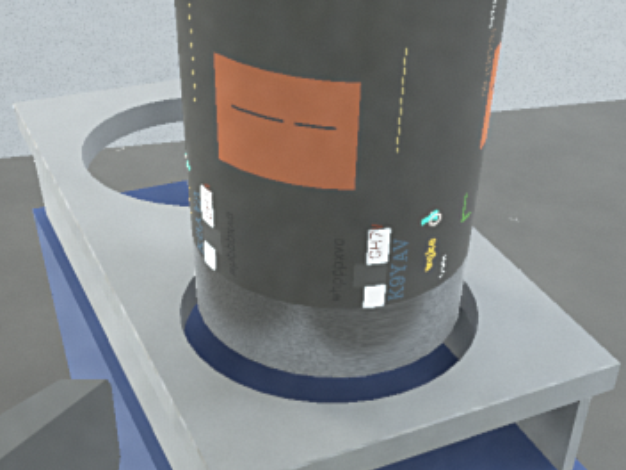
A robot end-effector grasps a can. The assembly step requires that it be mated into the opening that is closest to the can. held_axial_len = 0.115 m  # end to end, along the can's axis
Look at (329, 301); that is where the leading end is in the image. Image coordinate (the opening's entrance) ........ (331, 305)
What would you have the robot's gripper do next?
It's lined up and straight, so guide it straight in.
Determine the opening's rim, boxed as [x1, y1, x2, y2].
[180, 228, 477, 403]
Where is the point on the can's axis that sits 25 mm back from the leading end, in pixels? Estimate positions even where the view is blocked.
(333, 190)
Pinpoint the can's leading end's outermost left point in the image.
(208, 296)
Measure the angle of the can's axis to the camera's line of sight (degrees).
54.5
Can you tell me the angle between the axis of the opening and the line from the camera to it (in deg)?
54.7
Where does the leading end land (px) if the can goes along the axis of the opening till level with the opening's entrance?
(329, 313)
